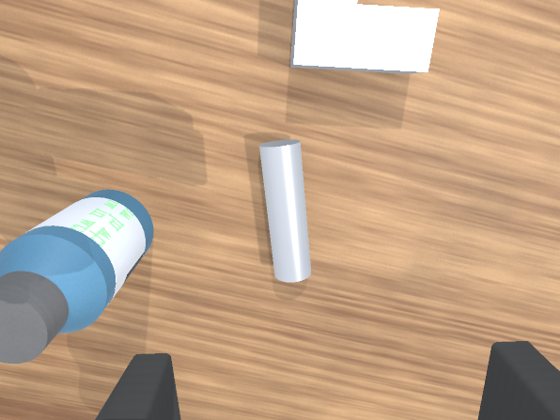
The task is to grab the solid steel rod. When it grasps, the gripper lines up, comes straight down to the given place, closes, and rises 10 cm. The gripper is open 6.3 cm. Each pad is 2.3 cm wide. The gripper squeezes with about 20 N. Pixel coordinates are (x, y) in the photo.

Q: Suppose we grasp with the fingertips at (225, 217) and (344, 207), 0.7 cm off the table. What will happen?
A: It's held firmly, and lifts cleanly.
